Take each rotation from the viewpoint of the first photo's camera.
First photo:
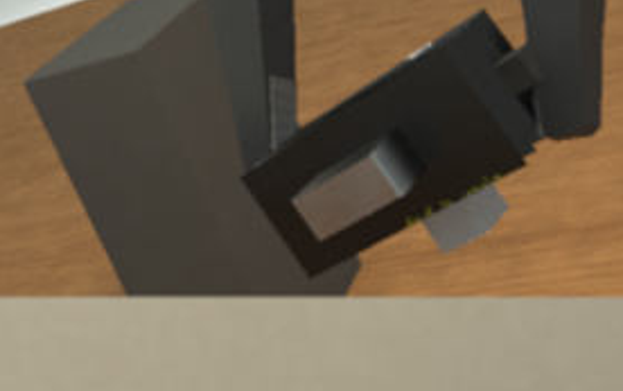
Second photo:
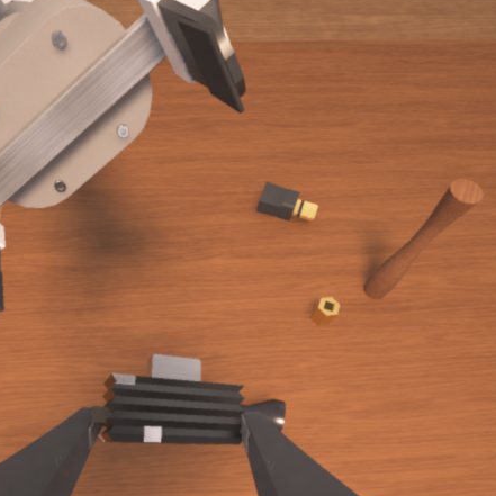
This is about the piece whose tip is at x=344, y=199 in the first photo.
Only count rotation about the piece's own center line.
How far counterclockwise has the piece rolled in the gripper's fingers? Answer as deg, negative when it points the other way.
19
